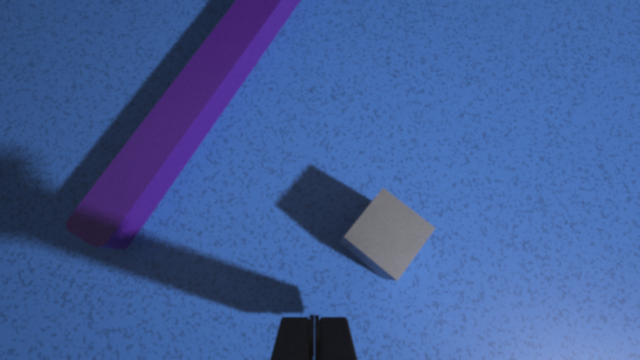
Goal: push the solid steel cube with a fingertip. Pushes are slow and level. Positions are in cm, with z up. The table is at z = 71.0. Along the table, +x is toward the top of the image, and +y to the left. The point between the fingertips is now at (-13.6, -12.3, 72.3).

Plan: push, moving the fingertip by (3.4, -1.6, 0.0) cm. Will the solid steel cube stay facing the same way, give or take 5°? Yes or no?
No

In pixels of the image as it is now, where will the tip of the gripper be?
(356, 232)

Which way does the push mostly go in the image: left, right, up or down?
up
